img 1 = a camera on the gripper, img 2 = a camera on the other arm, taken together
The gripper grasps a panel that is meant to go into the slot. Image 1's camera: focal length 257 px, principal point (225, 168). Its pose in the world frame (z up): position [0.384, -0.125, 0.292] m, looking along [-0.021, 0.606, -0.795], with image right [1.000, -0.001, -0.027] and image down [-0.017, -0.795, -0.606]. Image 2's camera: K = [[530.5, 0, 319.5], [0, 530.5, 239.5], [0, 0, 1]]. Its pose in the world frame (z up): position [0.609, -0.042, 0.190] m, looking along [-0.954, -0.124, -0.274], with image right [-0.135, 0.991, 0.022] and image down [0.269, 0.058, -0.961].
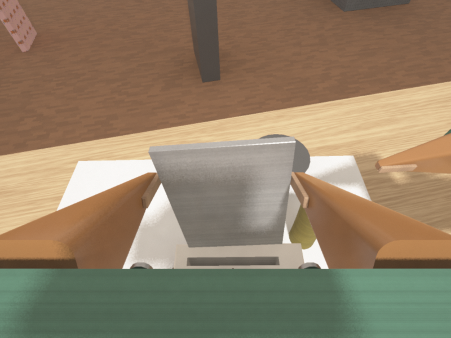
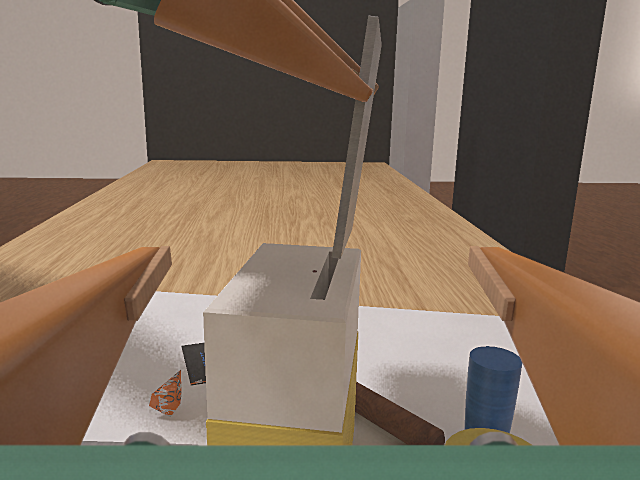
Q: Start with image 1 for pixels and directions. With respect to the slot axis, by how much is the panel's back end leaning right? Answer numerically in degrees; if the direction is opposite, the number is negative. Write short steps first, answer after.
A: Lower end at (234, 243)
50 mm back along its center line: (228, 197)
If it were straight, that would be at (235, 206)
The difference has a component of 6.9 px left
At about 1.94 px/mm, that's 6.9 / 1.94 = 3.6 mm
Its back end leans asin(3.6 / 50) = 4° that way, so its lower end points right
So: -4
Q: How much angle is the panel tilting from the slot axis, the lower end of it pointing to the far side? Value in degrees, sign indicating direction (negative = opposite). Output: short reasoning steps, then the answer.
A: If it were straight, the panel would be seen about 21° from end-on
It's seen about 28° from end-on
Its back end leans 28 - 21 = 7° to the far side, so its lower end points to the near side
So: -7
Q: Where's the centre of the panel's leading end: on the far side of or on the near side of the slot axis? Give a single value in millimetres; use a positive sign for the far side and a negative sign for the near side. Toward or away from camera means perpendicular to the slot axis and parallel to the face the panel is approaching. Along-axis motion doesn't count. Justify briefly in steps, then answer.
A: Image 1: lower end at (234, 243), slot at (232, 261)
Image 2: lower end at (343, 241), slot at (327, 272)
Let g be the gap along the axis, d the offset away from image 1's camera, and s the offset to the right in image 1
s ≈ 1.5 mm
In image 1 it looks 11.1 mm out along the axis: 0.3 g + 0.95 d - 0.01 s = 11.1
In image 2 it looks 13.6 mm out along the axis: 0.94 g - 0.04 d - 0.33 s = 13.6
Solving: g = 15.3 mm, d = 6.9 mm
So: 6.9
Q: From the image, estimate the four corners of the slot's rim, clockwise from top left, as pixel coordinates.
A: (187, 257), (278, 256), (279, 265), (186, 266)
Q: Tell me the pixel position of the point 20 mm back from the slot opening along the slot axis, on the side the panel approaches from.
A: (232, 251)
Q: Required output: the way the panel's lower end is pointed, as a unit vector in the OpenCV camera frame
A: [0.10, 0.69, 0.72]
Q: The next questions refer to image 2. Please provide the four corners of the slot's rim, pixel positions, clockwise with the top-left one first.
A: (329, 251), (340, 252), (325, 299), (309, 298)
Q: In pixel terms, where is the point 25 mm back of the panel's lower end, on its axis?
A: (352, 185)
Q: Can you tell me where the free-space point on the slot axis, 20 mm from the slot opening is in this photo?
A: (328, 229)
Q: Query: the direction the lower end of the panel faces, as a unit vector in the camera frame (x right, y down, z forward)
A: [-0.14, 0.97, 0.22]
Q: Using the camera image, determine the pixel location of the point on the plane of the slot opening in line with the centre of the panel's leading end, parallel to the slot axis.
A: (342, 274)
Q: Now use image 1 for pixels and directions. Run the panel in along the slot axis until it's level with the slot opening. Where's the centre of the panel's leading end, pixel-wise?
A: (234, 251)
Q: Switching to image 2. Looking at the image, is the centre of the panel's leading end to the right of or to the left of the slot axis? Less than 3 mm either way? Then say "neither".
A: right
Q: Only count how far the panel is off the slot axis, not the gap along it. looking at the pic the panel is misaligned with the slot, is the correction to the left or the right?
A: to the left
